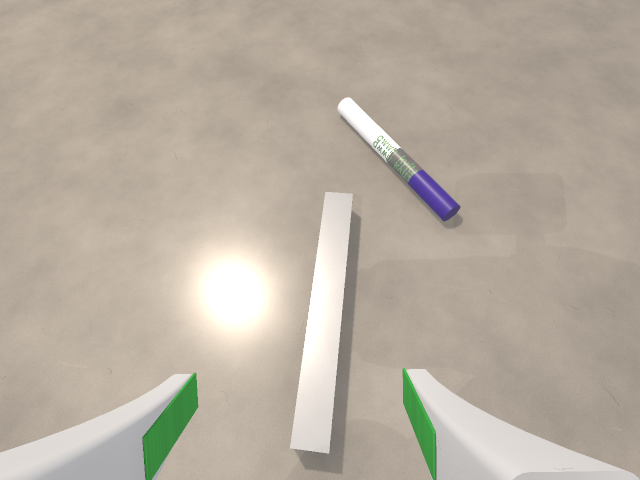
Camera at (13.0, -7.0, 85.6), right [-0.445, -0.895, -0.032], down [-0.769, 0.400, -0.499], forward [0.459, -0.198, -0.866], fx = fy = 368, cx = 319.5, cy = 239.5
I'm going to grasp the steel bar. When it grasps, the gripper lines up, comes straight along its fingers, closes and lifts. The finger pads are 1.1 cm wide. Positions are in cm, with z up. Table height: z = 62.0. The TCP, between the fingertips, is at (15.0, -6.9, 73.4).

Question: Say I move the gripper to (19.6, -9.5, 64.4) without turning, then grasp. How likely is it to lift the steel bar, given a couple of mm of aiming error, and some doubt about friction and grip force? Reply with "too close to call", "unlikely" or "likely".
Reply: unlikely

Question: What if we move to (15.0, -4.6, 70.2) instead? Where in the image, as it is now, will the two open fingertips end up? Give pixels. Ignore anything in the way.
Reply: (167, 430) and (337, 427)

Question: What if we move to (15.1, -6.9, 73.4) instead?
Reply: (196, 387) and (401, 383)

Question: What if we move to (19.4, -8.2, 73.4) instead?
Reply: (197, 261) and (368, 257)

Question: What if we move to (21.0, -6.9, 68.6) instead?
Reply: (193, 289) and (321, 286)

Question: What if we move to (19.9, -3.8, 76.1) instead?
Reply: (21, 267) and (237, 261)

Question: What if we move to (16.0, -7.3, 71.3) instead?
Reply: (220, 366) and (390, 362)
